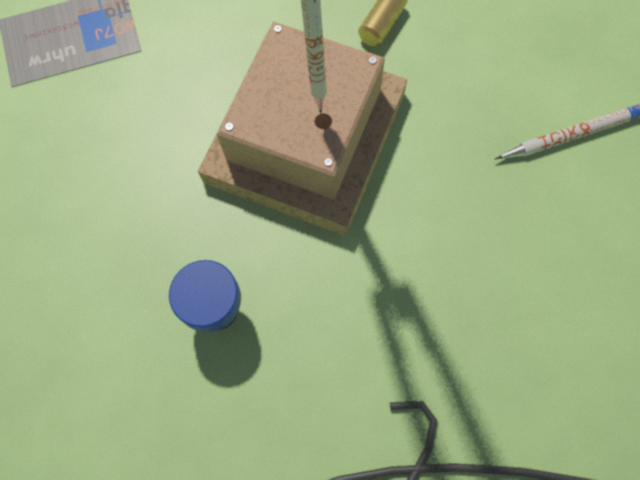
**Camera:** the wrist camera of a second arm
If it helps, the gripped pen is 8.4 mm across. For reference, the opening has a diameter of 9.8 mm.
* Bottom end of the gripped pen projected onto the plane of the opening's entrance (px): (320, 118)
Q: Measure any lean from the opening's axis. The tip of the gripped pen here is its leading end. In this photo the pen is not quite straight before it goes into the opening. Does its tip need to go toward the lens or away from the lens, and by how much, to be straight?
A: Away from the lens, 5.8°
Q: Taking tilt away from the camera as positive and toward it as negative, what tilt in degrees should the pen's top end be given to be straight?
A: -5.8°
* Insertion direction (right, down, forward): [0.02, 0.31, 0.95]
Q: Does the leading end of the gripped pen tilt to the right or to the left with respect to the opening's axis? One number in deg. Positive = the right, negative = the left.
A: 1.9
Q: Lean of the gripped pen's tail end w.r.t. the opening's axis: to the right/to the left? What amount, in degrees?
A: 1.9° left
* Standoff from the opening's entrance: 5.4 mm
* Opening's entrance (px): (323, 121)
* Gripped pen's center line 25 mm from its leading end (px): (318, 83)
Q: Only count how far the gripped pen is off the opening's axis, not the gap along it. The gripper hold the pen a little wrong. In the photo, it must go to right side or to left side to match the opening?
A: Right side
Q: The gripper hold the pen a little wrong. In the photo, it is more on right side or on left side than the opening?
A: Left side
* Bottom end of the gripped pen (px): (320, 113)
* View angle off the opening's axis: 28.8°
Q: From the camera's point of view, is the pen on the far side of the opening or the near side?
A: The far side
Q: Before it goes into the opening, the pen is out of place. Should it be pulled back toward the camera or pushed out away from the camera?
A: Pulled back
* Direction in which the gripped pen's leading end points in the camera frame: [0.06, 0.40, 0.91]
